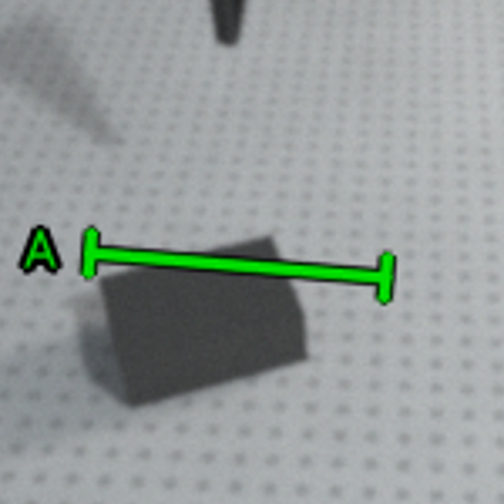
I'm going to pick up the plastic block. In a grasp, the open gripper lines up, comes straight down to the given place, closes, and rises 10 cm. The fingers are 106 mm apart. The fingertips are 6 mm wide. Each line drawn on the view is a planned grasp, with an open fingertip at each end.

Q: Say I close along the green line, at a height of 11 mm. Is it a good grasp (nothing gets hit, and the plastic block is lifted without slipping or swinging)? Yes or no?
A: No
